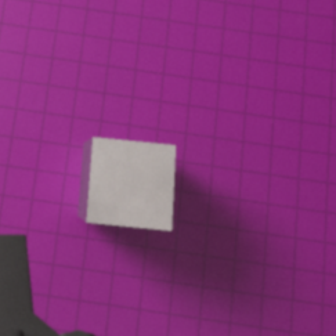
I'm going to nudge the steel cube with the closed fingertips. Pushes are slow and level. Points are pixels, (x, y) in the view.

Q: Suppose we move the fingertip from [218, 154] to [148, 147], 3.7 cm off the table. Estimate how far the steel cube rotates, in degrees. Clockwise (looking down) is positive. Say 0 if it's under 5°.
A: -17
